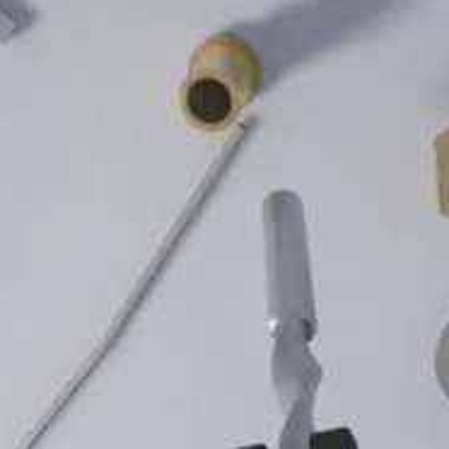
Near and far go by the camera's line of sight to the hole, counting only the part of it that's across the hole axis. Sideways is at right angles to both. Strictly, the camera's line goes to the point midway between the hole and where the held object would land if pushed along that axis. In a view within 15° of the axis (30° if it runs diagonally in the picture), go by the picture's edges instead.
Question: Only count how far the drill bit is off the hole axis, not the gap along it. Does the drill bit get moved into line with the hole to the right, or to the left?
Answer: left
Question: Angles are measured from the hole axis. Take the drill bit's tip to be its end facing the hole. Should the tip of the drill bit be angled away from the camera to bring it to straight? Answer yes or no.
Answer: yes
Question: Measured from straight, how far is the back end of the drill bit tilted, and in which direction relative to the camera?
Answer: 9°, away from the camera
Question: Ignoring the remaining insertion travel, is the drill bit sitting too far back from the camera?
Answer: Yes.
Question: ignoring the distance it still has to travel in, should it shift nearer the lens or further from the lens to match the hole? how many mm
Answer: nearer the lens, 15.0 mm
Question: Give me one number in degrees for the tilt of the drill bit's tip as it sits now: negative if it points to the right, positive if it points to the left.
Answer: +10°
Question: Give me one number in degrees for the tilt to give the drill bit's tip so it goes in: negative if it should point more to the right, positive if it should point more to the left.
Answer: -10°
